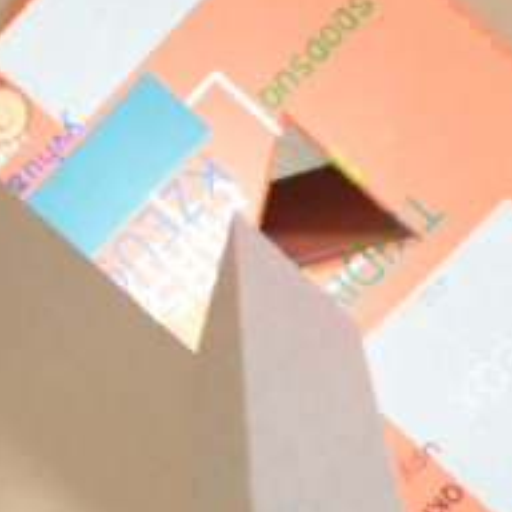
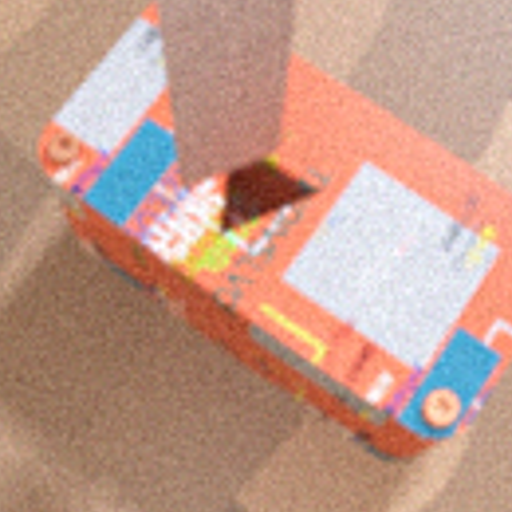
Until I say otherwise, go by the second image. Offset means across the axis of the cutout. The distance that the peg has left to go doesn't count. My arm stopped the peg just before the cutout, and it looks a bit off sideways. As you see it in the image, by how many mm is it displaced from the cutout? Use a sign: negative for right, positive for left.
+6 mm

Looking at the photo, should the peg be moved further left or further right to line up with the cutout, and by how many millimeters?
Further right, 6 mm

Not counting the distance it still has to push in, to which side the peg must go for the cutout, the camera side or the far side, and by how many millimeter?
To the far side, 2 mm.
